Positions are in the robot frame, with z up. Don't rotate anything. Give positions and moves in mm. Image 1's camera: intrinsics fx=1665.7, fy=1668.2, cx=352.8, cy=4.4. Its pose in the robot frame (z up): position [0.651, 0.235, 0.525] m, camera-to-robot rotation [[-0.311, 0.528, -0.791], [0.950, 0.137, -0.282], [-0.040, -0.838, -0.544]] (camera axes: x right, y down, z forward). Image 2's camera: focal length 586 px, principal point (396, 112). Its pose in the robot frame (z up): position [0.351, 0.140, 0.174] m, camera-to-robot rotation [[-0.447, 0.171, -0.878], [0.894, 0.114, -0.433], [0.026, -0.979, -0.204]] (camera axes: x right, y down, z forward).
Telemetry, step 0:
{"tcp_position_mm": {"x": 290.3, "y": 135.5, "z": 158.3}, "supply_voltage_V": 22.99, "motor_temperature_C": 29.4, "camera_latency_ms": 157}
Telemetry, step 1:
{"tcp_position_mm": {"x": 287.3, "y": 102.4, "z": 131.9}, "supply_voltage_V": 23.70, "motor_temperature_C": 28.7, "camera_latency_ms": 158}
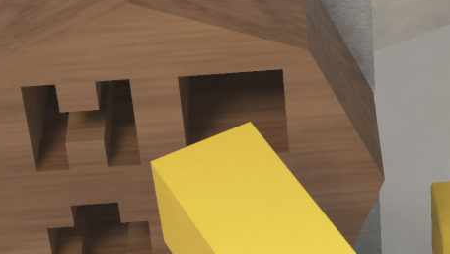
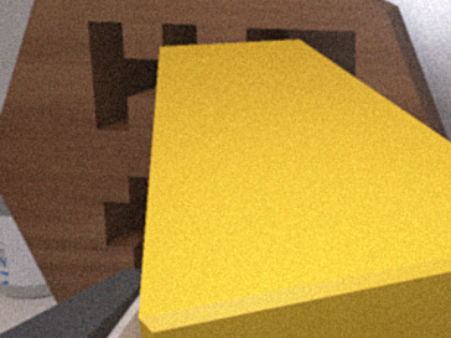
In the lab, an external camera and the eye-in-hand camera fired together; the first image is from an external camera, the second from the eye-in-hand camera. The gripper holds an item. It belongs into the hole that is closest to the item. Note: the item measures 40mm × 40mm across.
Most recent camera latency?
158 ms
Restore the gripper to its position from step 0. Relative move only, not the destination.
{"x": 3.0, "y": 33.1, "z": 26.4}
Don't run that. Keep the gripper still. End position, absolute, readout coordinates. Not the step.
{"x": 287.3, "y": 102.4, "z": 131.9}
